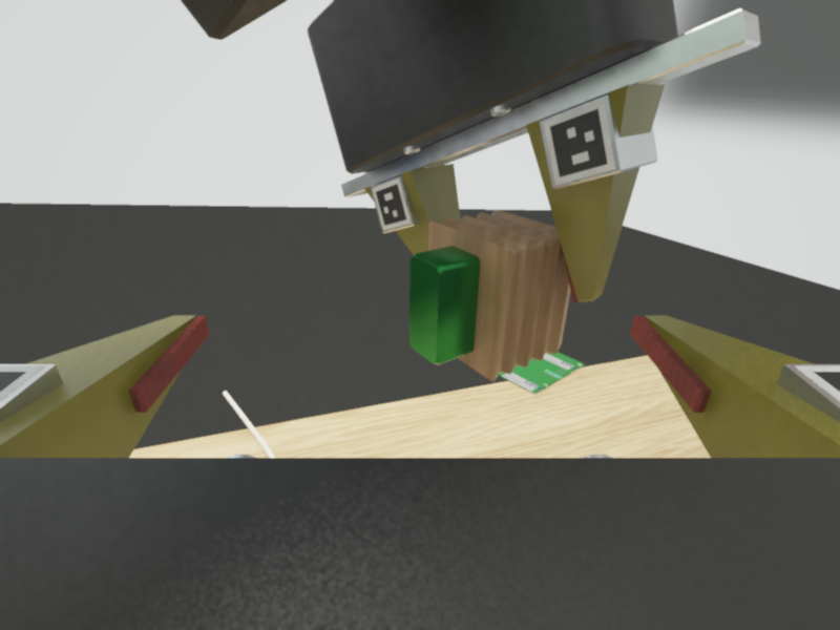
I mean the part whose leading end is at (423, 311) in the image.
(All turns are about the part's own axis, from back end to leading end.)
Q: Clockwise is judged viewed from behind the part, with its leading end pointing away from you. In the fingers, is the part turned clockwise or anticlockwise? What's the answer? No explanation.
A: Anticlockwise

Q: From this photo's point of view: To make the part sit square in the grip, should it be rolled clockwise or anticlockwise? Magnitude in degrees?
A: 22° anticlockwise

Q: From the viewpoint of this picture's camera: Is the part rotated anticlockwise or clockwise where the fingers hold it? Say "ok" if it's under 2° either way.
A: Clockwise
